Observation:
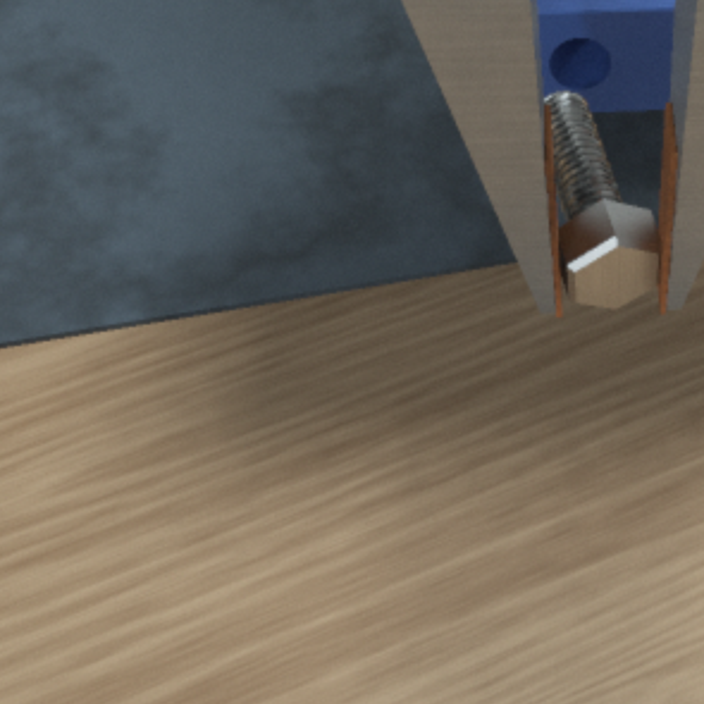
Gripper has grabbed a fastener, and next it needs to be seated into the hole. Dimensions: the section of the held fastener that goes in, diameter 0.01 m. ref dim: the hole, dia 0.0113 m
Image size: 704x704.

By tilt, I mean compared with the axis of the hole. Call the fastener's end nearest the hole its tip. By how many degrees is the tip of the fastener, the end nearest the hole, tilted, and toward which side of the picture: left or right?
11° to the left

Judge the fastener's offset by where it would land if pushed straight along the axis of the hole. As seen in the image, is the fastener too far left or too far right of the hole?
Too far left
